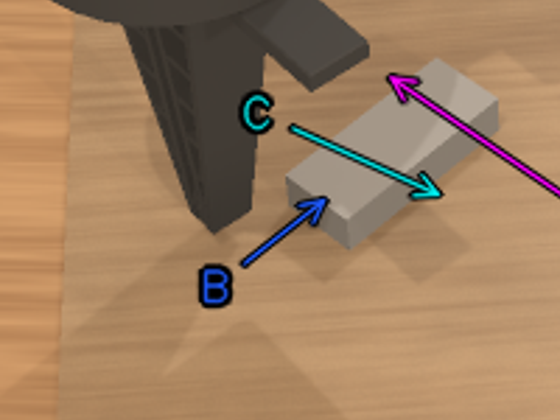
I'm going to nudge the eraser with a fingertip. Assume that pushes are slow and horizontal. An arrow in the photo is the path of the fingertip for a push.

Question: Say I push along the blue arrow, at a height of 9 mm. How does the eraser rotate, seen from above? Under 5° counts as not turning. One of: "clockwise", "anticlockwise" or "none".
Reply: none
